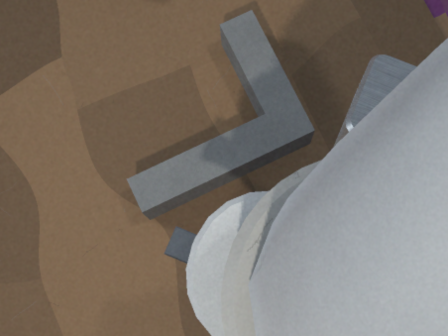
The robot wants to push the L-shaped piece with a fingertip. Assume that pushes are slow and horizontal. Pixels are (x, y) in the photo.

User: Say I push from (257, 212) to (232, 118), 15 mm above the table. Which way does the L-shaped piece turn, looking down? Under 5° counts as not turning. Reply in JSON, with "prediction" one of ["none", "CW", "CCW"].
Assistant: {"prediction": "none"}
